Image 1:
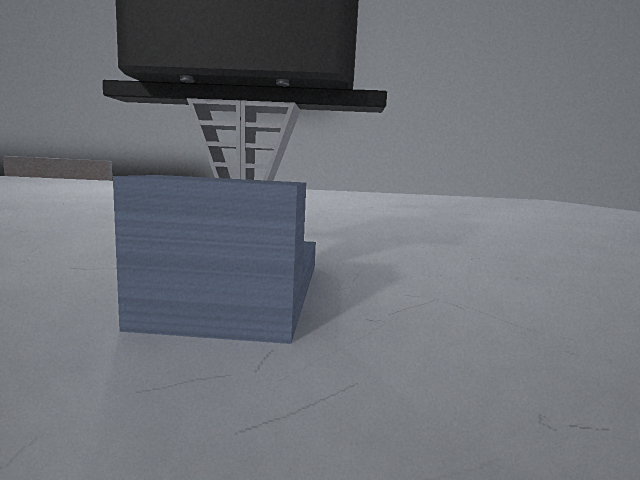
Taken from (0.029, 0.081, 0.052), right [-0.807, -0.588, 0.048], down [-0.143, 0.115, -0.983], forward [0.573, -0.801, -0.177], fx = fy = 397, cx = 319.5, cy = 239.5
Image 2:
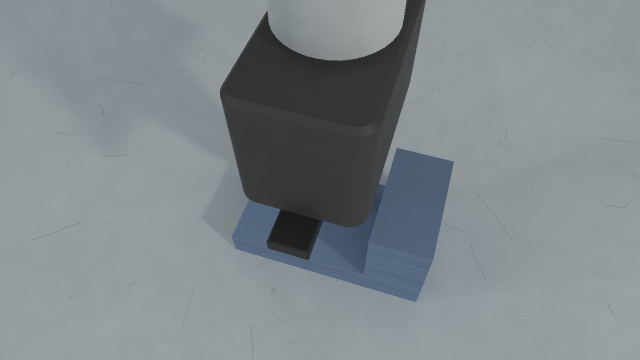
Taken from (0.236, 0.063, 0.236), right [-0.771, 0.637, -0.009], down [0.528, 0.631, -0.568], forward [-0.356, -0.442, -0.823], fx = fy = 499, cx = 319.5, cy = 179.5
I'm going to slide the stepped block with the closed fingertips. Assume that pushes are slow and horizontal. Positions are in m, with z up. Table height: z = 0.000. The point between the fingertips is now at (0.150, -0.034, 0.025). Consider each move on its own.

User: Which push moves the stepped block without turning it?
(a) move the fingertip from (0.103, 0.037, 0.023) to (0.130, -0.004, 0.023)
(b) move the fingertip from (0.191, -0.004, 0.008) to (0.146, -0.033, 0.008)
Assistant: (a)

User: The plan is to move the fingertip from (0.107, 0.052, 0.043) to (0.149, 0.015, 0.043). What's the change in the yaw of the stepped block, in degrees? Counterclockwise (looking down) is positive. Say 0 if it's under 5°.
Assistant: -14

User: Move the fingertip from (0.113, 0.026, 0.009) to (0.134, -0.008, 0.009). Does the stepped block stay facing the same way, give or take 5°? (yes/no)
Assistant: yes

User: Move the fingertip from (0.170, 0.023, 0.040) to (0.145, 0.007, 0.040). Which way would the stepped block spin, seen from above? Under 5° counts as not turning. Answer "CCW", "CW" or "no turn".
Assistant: CCW

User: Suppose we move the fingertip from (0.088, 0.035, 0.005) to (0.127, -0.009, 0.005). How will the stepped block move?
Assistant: It slides along with almost no turn.

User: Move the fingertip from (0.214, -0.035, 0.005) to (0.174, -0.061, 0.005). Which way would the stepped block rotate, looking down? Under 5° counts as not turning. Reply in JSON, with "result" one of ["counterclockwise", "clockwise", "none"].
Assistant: {"result": "clockwise"}

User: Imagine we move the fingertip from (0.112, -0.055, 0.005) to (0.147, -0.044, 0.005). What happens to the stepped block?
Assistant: It slides, and turns counterclockwise by about 25° (seen from above).
